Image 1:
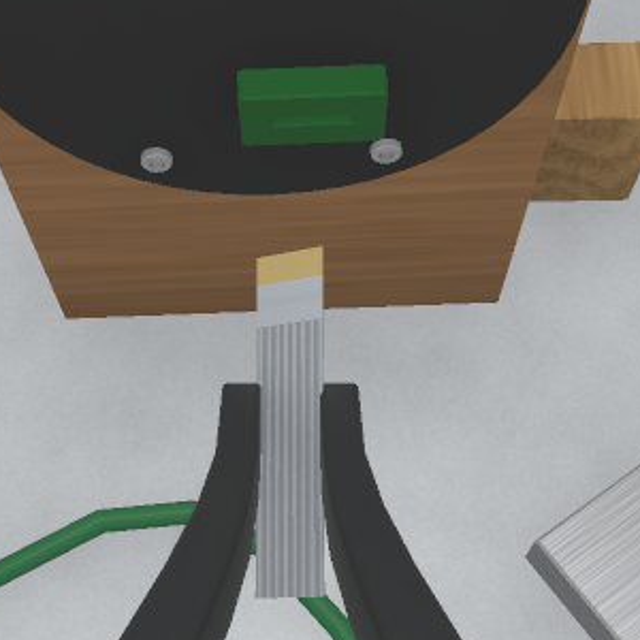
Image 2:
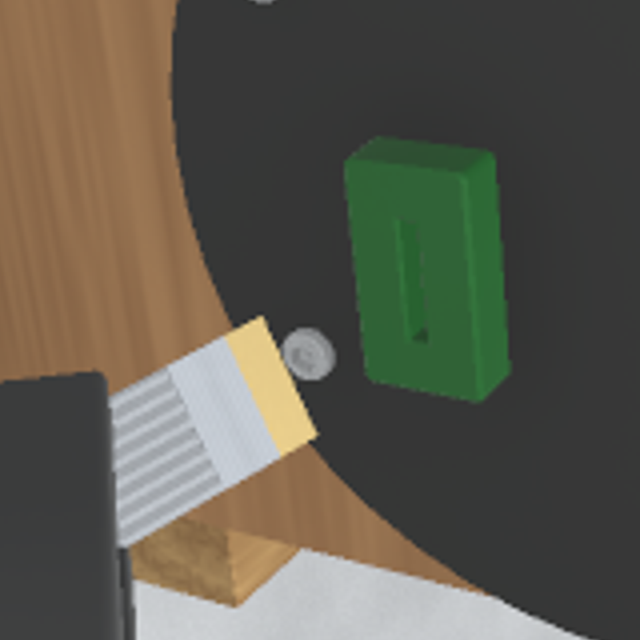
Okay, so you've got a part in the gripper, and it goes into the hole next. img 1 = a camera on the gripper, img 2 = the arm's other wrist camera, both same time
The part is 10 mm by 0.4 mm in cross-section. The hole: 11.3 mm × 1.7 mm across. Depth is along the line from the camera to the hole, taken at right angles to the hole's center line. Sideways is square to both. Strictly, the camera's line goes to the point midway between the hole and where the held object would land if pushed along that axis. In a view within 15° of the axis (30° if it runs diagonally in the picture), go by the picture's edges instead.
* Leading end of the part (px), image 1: [289, 252]
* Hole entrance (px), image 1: [313, 121]
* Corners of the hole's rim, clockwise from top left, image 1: [273, 119], [352, 116], [351, 123], [274, 126]
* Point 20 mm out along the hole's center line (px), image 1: [318, 240]
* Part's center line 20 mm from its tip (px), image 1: [289, 396]
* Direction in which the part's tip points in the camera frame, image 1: [0.00, -0.98, 0.19]
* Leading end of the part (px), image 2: [288, 376]
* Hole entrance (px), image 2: [411, 283]
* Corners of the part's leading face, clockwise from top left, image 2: [258, 317], [261, 316], [317, 435], [314, 436]
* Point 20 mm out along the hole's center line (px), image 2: [283, 394]
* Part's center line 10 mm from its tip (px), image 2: [193, 429]
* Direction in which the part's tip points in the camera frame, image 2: [0.74, -0.42, 0.52]
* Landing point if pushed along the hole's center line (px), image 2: [442, 245]
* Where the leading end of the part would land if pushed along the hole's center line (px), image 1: [284, 108]

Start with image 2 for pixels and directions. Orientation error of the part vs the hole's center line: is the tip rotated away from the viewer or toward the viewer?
Toward

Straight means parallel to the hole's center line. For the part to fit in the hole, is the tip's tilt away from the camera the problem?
No

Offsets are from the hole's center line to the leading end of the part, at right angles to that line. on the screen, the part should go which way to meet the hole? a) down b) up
a

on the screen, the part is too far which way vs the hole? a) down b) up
b

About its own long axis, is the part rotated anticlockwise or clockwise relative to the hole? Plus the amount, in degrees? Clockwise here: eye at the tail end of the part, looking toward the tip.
28.2° anticlockwise

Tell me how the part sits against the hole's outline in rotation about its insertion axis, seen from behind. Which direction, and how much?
Counterclockwise, 28.2 degrees

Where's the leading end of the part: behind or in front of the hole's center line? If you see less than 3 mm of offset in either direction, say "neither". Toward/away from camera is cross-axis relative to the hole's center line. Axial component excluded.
In front

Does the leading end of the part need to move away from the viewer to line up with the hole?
Yes

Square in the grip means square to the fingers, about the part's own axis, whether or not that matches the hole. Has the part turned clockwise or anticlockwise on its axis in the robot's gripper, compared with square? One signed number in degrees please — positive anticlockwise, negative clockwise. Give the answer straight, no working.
+29.1

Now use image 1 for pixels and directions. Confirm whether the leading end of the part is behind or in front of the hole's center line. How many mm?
3.3 mm in front

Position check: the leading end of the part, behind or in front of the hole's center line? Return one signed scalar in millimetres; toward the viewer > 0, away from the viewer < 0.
+3.3
